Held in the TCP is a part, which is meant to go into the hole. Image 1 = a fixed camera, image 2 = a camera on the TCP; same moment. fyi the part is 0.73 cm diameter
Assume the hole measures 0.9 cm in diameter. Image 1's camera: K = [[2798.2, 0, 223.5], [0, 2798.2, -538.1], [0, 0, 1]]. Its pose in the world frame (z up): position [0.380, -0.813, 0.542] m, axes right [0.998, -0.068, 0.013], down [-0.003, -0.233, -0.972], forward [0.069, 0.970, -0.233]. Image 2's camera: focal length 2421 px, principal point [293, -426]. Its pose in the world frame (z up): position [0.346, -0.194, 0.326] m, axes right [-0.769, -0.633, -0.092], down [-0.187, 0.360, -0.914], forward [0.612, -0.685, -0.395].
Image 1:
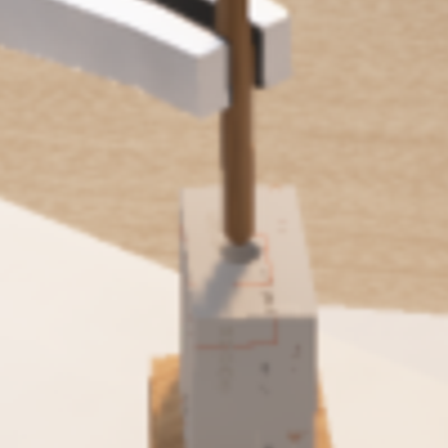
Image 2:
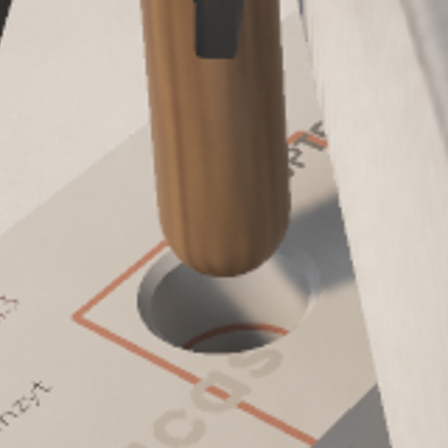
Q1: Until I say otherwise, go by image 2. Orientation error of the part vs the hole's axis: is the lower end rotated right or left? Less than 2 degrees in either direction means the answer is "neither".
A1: left

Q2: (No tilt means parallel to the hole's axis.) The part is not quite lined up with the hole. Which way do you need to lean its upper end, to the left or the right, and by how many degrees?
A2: To the left, 3°

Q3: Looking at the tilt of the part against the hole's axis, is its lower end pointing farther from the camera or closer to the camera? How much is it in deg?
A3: 1 degree farther
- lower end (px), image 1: [239, 243]
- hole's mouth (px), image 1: [240, 251]
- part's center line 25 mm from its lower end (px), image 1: [236, 138]
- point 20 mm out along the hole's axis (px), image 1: [241, 166]
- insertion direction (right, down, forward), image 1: [-0.01, 0.97, 0.23]
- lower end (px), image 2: [228, 260]
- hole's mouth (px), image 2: [228, 289]
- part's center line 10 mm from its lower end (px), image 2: [217, 111]
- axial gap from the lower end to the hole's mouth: 2 mm
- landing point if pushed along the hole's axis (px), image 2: [232, 290]
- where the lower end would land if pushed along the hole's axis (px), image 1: [239, 252]
